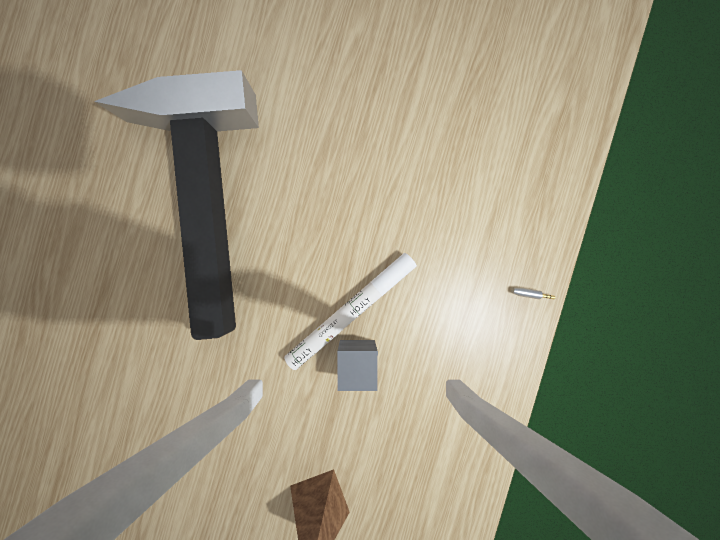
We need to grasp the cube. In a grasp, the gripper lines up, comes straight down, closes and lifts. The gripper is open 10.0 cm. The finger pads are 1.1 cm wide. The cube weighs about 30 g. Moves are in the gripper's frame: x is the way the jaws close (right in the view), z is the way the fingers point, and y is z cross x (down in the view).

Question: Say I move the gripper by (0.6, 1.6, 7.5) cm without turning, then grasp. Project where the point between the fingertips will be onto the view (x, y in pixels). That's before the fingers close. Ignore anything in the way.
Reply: (362, 366)

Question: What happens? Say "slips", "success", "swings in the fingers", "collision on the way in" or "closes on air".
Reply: success
